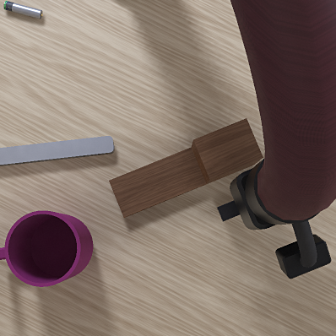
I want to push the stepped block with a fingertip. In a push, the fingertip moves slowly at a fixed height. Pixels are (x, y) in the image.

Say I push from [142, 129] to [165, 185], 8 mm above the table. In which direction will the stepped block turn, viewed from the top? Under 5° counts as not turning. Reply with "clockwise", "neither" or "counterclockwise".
counterclockwise
